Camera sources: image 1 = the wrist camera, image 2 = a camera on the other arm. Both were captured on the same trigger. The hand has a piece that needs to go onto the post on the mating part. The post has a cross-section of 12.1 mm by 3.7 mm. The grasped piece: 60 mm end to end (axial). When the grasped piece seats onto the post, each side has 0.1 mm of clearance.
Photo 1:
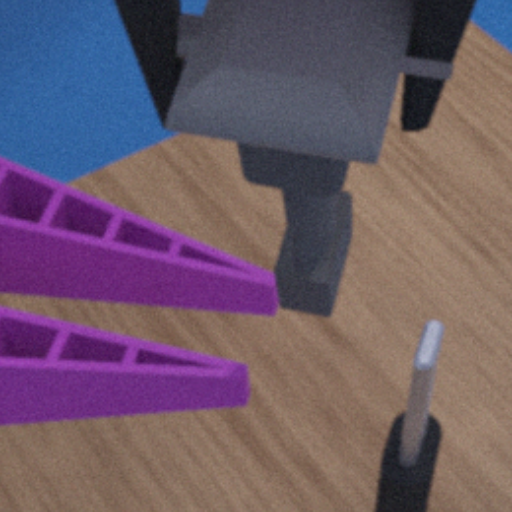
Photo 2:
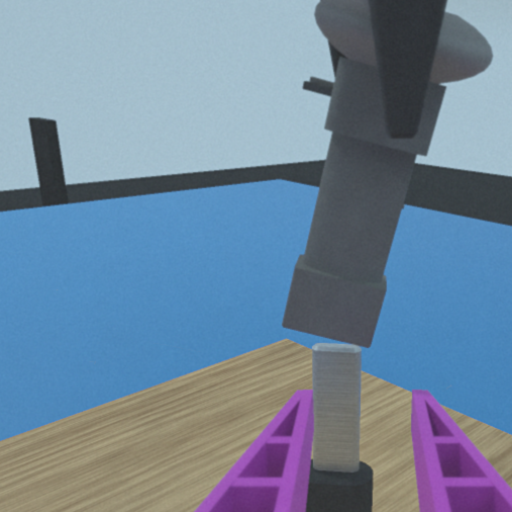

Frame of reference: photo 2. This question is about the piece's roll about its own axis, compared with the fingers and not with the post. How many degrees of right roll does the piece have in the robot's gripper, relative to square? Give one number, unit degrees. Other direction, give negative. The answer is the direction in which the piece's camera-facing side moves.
-14
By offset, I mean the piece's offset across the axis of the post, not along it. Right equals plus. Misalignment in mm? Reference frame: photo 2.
-2.0 mm
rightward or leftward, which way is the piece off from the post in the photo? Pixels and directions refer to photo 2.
leftward
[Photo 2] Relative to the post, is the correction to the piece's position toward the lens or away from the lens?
Away from the lens
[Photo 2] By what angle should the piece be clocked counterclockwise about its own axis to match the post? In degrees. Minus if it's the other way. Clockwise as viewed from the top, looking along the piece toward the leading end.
-3
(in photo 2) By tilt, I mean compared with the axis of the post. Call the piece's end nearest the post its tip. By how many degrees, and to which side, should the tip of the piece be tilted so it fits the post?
13° to the right
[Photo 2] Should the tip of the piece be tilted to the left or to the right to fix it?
The tip should be tilted to the right.
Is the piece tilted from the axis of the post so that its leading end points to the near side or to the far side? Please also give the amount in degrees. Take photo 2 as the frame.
1° to the far side
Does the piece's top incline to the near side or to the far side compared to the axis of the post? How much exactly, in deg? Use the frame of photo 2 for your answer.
1° to the near side
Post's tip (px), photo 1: (429, 341)
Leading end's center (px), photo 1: (316, 269)
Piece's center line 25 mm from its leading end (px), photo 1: (309, 189)
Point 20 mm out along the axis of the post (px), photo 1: (441, 268)
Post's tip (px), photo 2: (336, 345)
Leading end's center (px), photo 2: (327, 329)
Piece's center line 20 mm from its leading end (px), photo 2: (351, 235)
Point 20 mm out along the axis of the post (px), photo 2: (337, 265)
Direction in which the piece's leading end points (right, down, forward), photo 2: [-0.25, 0.90, 0.36]
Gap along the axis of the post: 13.1 mm
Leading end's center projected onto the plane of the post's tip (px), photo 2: (327, 387)
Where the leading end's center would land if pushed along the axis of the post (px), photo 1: (315, 317)
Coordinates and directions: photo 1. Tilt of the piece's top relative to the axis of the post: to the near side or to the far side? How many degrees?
13° to the near side
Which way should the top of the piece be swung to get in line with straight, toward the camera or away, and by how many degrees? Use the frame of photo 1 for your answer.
Away from the camera, 13°
